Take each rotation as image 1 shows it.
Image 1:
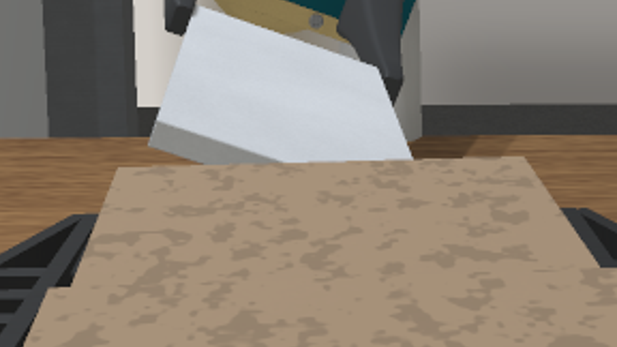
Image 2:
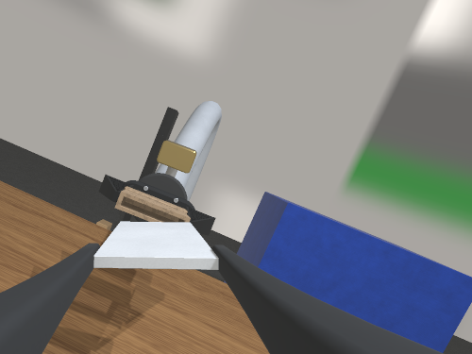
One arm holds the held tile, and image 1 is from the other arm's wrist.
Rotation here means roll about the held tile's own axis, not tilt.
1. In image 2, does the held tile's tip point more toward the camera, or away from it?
Away

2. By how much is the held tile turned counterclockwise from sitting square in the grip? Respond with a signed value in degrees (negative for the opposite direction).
0
